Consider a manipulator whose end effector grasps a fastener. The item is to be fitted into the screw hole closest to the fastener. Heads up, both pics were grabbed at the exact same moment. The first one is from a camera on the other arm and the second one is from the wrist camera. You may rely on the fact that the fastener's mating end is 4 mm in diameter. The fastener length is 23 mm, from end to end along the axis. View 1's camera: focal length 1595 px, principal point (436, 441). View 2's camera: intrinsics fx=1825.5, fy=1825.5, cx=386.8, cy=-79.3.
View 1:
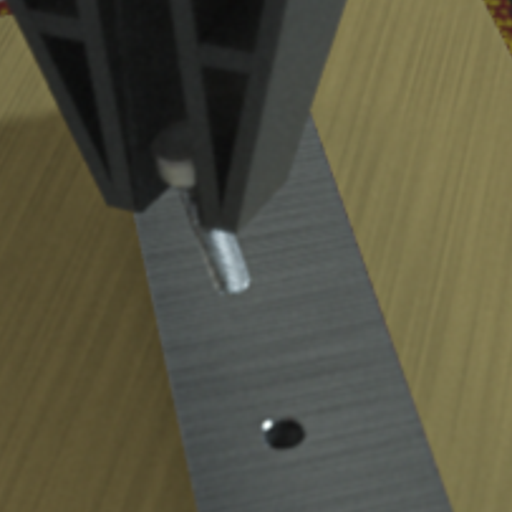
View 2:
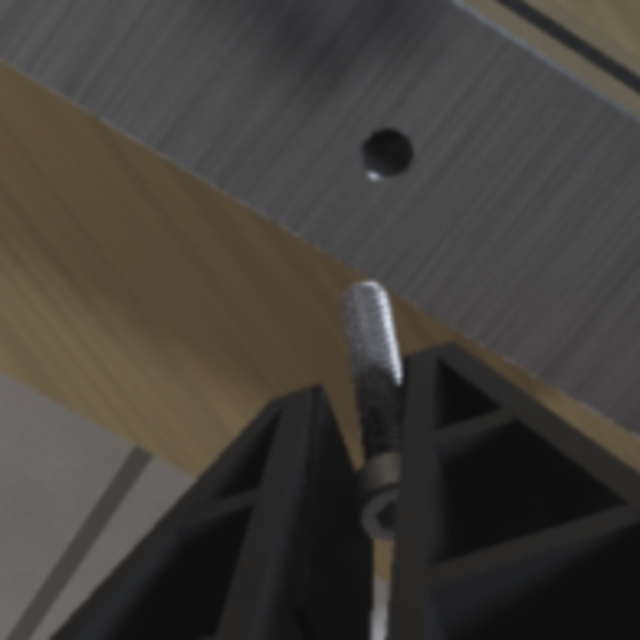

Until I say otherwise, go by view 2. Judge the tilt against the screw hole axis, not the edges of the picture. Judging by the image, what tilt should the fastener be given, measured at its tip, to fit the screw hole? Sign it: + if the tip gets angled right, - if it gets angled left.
2.3°

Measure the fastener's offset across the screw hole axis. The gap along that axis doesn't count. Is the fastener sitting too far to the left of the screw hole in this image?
Yes

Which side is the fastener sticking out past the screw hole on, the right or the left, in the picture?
left

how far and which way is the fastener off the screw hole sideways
4 mm left

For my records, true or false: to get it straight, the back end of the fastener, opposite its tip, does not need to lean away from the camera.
True

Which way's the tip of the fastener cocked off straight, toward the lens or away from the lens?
Toward

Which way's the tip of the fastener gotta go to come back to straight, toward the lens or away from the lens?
Away

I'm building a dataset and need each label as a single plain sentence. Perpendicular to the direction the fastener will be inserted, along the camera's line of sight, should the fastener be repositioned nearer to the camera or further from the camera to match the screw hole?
It should be repositioned nearer to the camera.
